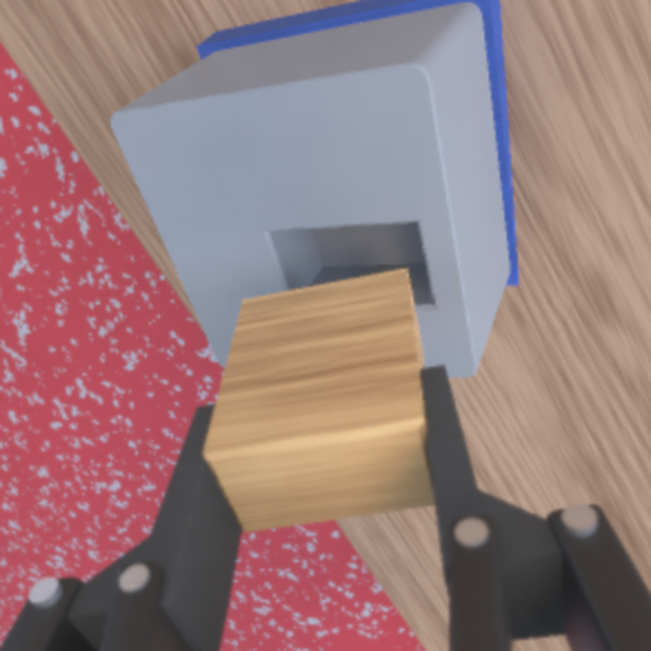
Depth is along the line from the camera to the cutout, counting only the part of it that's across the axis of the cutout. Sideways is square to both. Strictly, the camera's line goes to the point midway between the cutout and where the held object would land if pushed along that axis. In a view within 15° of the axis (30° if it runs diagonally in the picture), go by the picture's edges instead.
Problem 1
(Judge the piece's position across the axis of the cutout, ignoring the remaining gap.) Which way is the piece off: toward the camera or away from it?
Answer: Away from the camera, 4.3 mm.
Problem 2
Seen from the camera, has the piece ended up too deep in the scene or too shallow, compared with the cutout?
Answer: Too deep
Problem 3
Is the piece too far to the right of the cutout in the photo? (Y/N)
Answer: Y
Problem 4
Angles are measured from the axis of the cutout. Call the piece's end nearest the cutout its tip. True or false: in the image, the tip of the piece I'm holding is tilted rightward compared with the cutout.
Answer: False
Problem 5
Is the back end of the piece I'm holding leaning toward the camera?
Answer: Yes.
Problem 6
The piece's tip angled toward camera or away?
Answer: away
